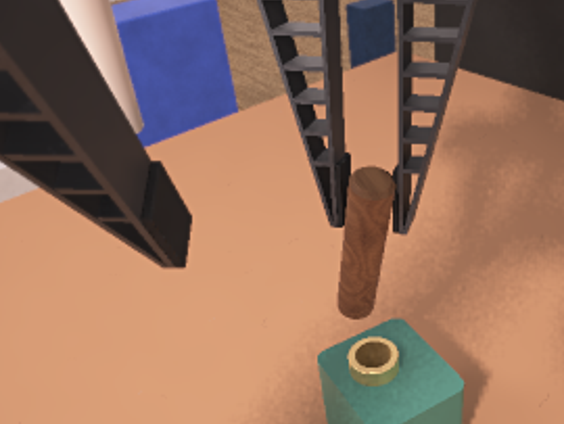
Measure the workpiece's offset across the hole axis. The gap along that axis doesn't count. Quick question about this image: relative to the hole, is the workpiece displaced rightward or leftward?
It's displaced leftward.
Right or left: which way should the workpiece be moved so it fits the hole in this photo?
right
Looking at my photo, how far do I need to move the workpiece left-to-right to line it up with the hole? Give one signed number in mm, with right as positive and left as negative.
+7 mm
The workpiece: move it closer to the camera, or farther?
Closer
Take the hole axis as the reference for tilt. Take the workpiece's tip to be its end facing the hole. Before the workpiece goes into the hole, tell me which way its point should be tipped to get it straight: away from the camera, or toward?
Toward
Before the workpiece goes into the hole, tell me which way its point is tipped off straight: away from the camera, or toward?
Away
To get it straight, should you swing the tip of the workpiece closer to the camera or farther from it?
closer
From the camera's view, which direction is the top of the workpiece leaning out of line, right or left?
Right
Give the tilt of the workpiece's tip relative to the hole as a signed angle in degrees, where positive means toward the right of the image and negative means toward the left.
-8°
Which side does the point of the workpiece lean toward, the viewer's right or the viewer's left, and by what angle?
The viewer's left, 8°
